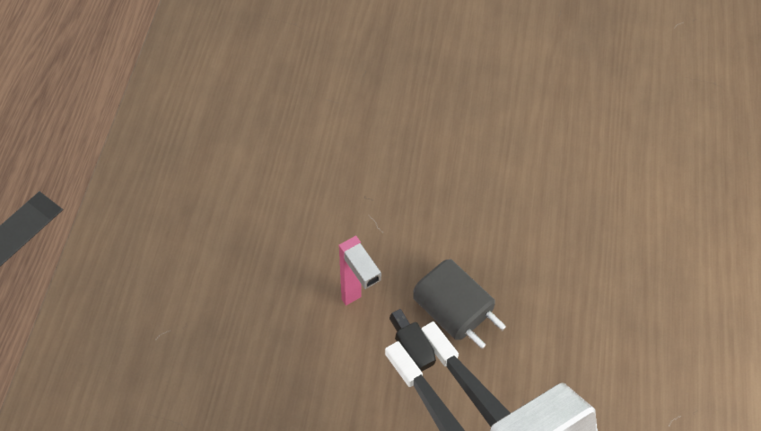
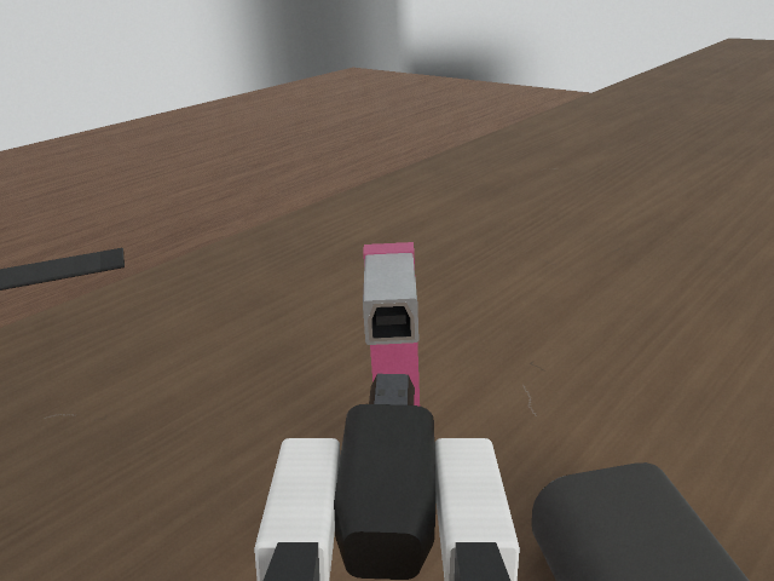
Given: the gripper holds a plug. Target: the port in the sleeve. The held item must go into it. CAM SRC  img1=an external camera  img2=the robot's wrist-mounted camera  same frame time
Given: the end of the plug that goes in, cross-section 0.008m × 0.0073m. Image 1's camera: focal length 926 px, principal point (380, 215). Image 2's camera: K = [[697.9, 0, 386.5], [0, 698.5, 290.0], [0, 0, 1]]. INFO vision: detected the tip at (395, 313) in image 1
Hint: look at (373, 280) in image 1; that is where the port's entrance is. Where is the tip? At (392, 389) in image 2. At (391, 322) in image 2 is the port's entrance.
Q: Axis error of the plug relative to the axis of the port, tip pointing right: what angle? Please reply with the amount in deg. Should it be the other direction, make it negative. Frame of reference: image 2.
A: 3

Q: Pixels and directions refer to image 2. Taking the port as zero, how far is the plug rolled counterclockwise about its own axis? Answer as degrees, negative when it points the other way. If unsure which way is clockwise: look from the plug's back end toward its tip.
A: -3

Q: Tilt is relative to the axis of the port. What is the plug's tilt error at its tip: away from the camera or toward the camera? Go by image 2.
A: The tip is off by 2° toward the camera.

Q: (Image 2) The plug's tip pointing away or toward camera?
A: toward

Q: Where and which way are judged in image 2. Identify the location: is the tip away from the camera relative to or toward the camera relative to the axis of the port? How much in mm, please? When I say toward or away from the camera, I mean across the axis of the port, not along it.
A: Toward, 0.1 mm

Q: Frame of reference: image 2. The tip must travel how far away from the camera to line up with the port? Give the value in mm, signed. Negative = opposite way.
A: 0.1
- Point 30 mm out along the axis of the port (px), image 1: (400, 320)
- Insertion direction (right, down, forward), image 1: [-0.54, -0.73, 0.42]
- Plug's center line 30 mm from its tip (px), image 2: (385, 515)
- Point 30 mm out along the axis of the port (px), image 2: (393, 406)
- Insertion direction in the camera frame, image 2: [-0.01, -0.46, 0.89]
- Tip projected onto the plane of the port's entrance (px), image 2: (391, 321)
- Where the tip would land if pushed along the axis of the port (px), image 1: (372, 280)
